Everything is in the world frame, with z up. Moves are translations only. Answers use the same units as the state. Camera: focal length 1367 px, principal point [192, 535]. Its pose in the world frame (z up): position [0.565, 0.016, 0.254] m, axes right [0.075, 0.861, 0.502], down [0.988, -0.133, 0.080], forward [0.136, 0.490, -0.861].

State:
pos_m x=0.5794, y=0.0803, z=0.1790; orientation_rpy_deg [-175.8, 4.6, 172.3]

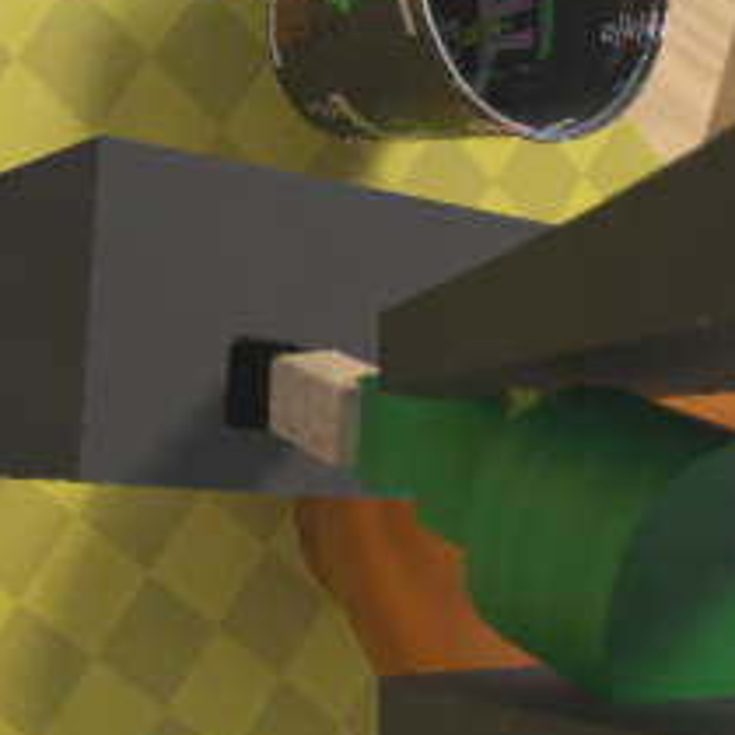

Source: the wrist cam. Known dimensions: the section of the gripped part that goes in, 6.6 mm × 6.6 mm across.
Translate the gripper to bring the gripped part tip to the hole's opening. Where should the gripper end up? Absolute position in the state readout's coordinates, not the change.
x=0.5788, y=0.0781, z=0.1768
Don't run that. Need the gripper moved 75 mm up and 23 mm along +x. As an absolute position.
x=0.6024, y=0.0803, z=0.2540
